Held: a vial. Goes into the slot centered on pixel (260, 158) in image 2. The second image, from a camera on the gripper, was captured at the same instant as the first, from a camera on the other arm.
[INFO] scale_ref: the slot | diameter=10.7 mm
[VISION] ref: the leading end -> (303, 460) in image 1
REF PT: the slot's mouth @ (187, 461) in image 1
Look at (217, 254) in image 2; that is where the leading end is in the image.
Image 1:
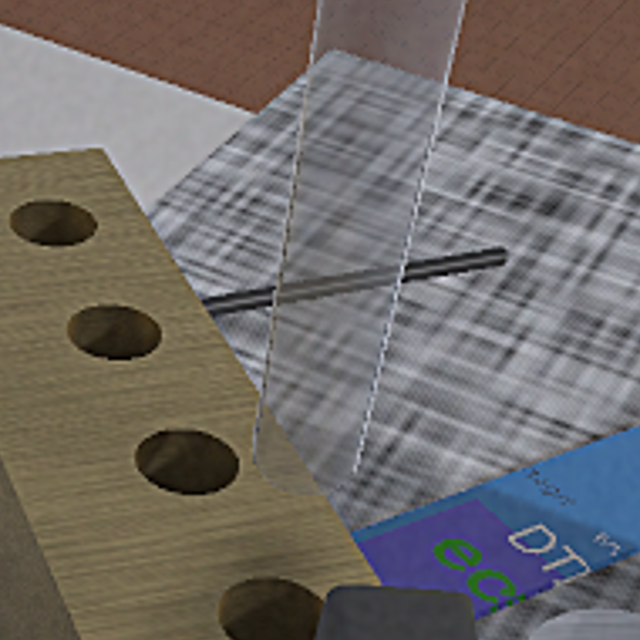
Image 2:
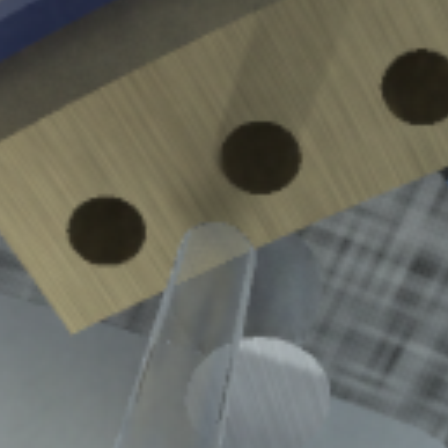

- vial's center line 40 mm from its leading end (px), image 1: (377, 73)
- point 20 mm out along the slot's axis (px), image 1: (215, 288)
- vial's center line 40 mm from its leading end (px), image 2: (179, 404)
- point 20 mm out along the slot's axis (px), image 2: (273, 218)
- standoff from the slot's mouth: 7.0 mm
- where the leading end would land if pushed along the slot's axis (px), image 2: (215, 232)
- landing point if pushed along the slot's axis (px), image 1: (290, 516)

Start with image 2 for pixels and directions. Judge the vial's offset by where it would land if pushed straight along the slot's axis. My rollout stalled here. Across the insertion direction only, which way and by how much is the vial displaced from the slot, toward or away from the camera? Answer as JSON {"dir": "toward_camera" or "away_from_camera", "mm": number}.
{"dir": "away_from_camera", "mm": 10.2}

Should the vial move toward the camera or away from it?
toward

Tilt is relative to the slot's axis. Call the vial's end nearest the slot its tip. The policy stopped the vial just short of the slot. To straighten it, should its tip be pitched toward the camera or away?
Its tip should be pitched toward the camera.

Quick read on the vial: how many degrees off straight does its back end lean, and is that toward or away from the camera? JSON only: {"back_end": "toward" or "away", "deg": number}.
{"back_end": "toward", "deg": 3}

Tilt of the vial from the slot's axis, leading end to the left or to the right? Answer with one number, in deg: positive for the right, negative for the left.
7

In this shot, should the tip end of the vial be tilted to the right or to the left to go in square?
It should be tilted to the left.

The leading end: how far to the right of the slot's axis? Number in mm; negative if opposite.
-7.4

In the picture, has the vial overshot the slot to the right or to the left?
It has overshot to the left.

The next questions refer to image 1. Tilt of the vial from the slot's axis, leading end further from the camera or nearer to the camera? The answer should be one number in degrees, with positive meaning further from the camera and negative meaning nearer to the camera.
8

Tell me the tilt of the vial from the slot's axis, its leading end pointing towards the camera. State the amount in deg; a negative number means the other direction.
-8
